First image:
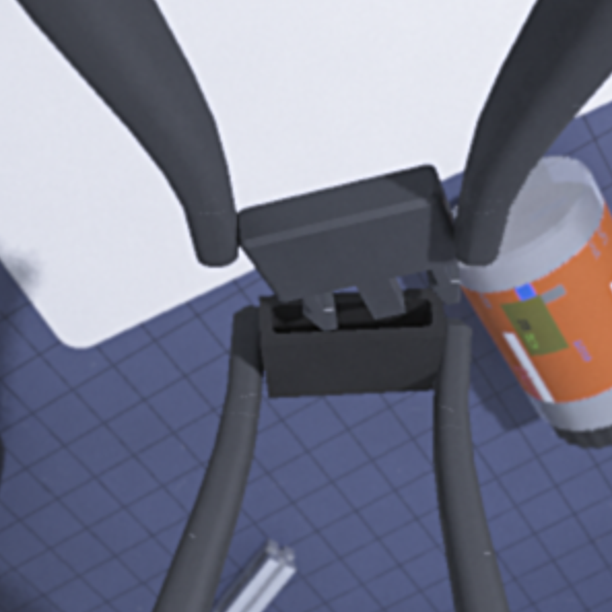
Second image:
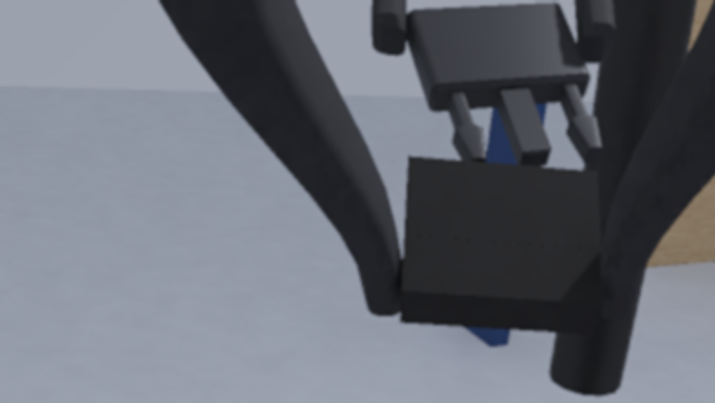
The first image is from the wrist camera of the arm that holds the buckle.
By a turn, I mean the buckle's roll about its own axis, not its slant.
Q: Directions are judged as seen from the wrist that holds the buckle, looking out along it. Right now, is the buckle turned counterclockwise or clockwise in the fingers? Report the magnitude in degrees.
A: 6.3° counterclockwise
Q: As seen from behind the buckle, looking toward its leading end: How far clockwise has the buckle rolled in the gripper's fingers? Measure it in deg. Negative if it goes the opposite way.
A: -6.3
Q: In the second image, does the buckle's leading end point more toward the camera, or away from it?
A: toward
